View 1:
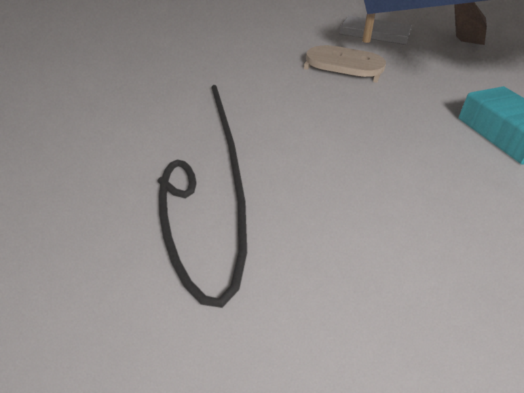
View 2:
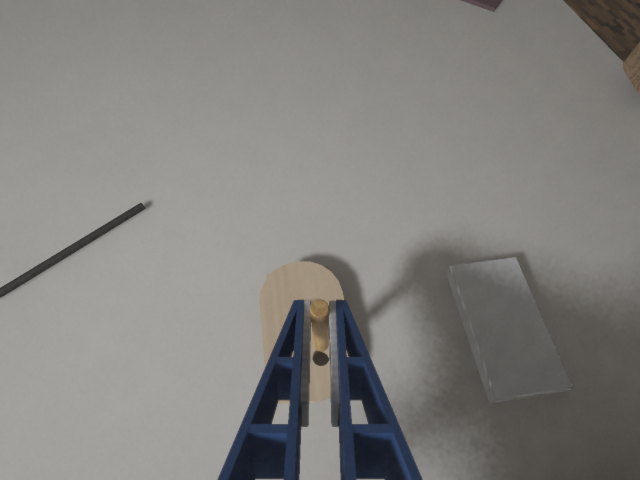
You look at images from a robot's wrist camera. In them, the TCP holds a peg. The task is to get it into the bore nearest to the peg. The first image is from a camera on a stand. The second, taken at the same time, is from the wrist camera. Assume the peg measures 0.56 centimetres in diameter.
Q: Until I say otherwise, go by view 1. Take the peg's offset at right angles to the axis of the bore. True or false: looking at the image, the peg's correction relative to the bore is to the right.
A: True
